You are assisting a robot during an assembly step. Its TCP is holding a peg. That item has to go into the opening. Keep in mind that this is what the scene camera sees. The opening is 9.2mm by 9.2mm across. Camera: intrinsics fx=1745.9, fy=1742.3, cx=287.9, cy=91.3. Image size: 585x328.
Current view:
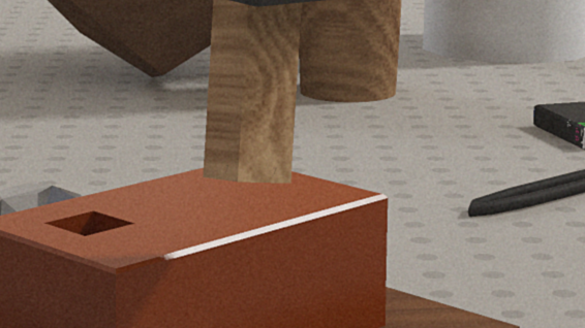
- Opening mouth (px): (89, 223)
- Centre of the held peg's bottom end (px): (246, 180)
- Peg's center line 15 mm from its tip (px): (253, 67)
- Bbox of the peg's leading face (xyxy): [202, 177, 290, 183]
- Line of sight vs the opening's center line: 74 degrees
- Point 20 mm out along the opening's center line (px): (87, 85)
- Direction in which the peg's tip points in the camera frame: [-0.06, 1.00, 0.00]
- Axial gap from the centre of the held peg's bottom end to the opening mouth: 11 mm
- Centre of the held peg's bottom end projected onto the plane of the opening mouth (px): (246, 257)
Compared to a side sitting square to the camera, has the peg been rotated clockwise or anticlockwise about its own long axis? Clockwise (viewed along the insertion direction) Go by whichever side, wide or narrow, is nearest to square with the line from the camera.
Anticlockwise
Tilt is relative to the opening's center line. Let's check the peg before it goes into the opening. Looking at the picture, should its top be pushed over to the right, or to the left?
Left
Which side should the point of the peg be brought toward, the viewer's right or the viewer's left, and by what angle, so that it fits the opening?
The viewer's right, 4°
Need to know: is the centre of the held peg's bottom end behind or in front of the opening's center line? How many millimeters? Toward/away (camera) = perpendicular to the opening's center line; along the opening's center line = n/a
17 mm in front
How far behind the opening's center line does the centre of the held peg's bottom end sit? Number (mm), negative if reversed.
-17
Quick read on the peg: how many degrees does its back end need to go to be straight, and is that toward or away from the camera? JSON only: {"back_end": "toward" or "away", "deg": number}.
{"back_end": "toward", "deg": 12}
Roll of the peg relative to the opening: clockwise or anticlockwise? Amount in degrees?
11 degrees clockwise
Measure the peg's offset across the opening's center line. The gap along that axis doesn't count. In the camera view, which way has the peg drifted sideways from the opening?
To the right
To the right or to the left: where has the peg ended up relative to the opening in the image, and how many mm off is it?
To the right, 21 mm
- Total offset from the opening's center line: 28 mm
